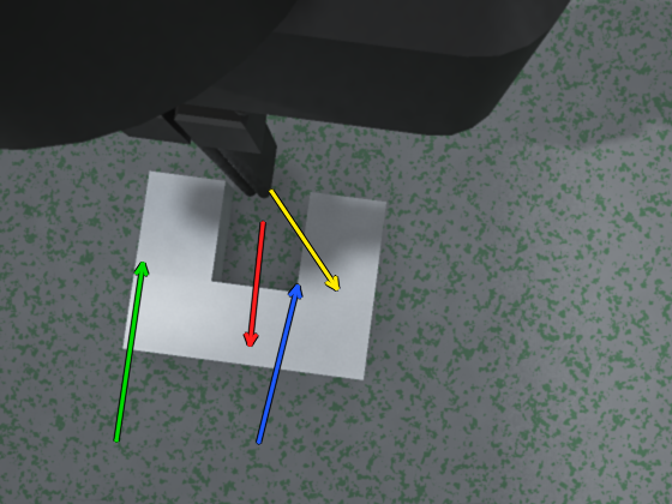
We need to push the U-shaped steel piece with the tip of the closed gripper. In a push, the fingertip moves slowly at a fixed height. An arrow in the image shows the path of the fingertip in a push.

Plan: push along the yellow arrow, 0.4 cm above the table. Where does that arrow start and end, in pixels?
From (271, 191) to (336, 288)

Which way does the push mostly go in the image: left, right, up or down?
down

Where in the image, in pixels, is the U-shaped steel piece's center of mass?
(257, 285)

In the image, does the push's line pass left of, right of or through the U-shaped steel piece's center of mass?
Right of it

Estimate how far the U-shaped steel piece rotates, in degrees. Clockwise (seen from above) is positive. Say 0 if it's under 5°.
26
